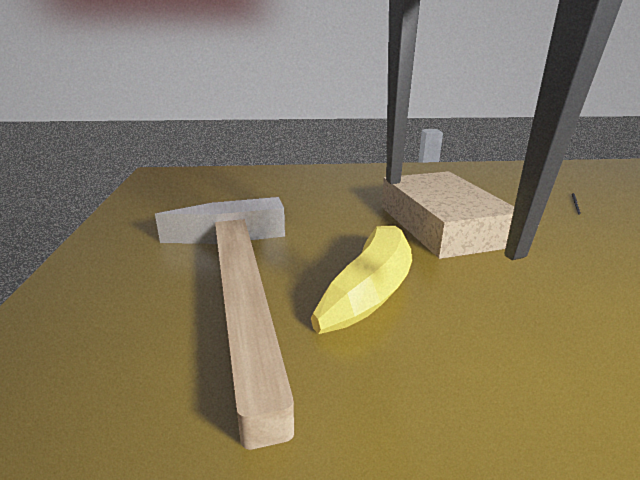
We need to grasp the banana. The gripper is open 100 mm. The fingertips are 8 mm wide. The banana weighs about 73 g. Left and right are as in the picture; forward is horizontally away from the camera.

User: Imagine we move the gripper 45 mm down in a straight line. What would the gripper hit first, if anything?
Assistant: The banana
